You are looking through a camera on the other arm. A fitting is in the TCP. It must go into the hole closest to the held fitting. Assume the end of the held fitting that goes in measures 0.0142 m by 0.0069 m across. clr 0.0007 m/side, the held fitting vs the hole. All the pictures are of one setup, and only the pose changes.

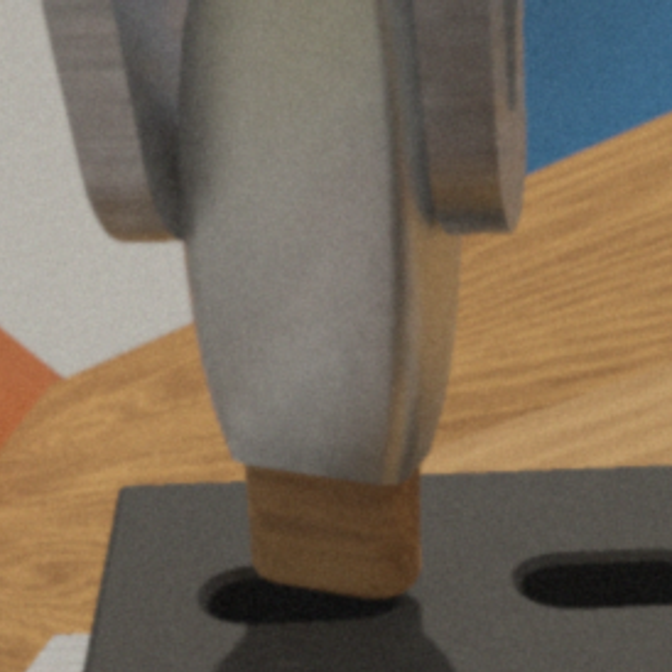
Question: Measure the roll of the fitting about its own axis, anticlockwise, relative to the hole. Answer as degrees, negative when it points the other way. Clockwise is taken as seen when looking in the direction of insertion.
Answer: -24
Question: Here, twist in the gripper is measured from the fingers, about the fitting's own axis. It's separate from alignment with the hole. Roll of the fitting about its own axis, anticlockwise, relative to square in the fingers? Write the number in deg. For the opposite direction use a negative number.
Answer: -9
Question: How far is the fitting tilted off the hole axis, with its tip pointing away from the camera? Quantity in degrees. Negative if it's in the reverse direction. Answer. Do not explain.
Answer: 0
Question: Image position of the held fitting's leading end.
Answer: (335, 570)
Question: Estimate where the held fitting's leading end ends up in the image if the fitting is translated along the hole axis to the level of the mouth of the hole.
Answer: (336, 591)

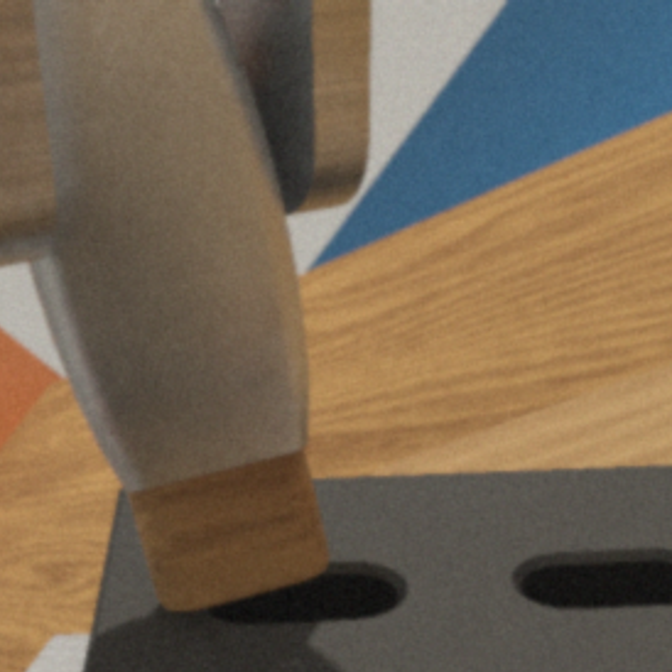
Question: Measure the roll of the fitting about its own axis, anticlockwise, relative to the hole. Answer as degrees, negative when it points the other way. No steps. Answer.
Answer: 10
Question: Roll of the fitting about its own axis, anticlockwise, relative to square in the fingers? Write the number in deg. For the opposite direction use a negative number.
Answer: -18
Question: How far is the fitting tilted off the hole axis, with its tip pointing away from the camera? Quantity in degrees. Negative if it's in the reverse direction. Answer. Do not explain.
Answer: -11
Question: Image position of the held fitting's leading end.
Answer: (246, 583)
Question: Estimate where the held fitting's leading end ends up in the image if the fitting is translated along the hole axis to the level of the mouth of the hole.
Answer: (247, 599)

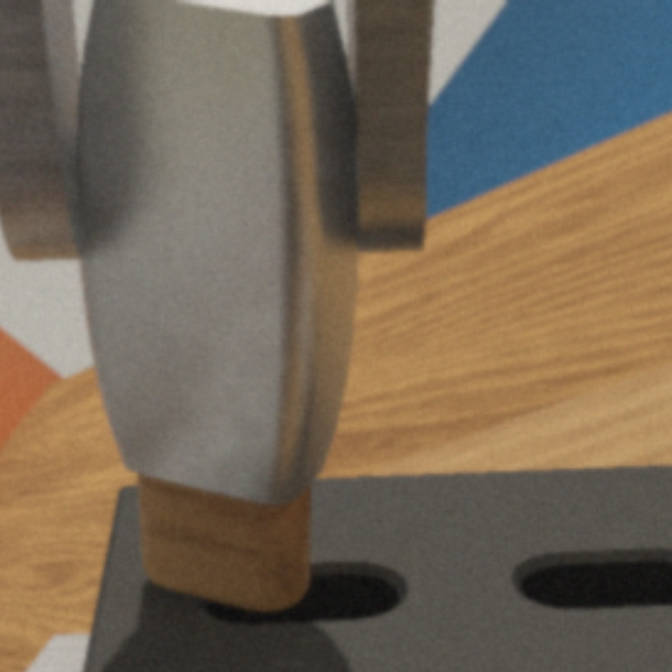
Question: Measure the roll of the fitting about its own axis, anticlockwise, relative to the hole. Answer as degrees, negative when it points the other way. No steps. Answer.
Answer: -25
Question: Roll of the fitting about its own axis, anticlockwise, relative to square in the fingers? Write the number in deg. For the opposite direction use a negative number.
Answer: -25
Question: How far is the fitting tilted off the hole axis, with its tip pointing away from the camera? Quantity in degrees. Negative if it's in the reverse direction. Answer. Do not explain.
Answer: 3
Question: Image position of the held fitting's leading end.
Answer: (225, 579)
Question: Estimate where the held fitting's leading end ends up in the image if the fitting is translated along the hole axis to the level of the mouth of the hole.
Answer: (226, 586)

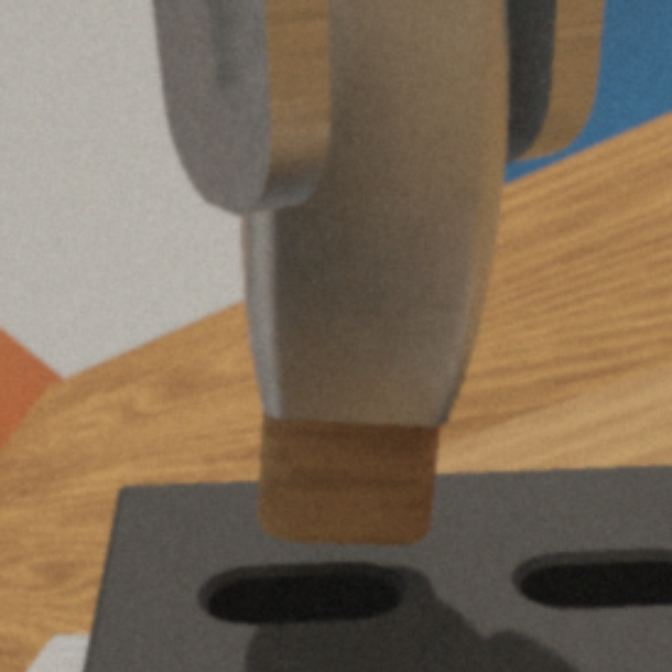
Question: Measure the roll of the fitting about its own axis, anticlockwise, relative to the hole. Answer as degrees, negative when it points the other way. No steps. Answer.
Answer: 4
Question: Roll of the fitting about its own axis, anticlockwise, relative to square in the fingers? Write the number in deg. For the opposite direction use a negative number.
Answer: -29
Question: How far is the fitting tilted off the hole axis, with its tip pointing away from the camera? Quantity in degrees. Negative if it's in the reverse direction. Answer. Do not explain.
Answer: -5
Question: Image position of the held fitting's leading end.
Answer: (343, 528)
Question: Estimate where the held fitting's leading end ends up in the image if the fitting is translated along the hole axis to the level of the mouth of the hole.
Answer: (345, 573)
